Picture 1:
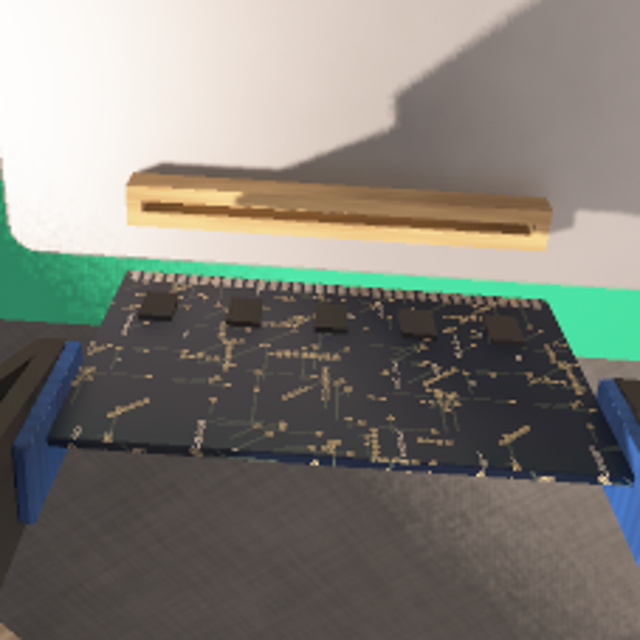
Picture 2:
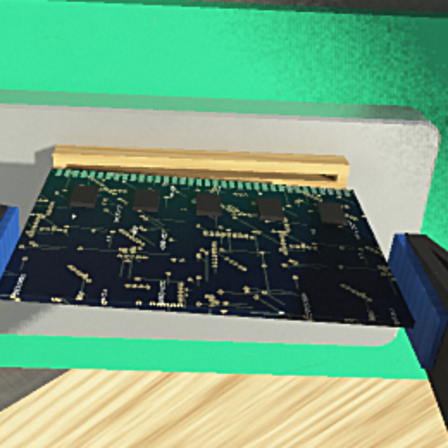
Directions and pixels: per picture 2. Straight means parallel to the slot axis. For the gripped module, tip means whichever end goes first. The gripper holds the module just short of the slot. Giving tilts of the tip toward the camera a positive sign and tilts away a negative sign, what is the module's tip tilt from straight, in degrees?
+2°
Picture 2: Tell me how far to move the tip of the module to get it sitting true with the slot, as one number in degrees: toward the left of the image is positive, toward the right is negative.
2°
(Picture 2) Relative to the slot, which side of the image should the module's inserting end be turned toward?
Left
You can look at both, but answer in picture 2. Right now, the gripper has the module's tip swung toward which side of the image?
Right
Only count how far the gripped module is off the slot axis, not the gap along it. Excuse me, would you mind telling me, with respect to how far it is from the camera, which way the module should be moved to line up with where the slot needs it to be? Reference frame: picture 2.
Farther from the camera
